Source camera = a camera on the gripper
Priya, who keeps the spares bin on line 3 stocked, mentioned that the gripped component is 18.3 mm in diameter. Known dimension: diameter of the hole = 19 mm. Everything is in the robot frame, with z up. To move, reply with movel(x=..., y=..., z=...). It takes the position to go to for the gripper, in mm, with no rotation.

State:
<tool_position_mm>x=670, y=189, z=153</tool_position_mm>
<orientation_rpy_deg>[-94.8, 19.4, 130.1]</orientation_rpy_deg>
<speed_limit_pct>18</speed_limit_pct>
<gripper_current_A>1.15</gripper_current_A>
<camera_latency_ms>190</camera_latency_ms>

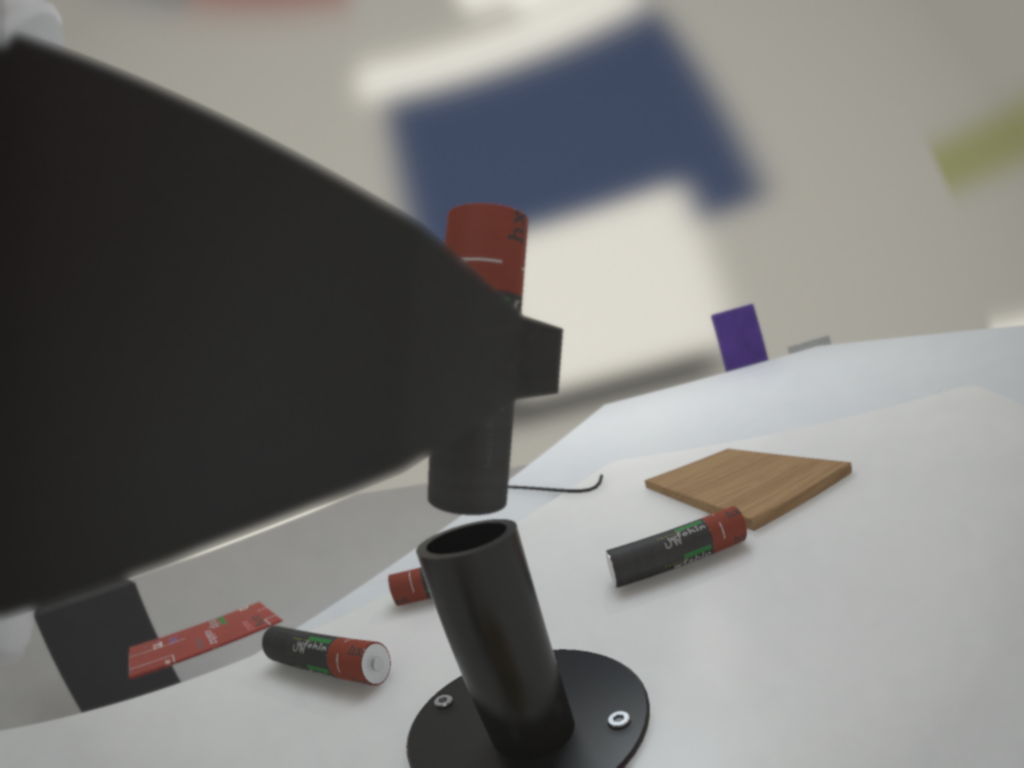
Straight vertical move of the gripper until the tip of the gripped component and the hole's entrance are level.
movel(x=670, y=189, z=146)
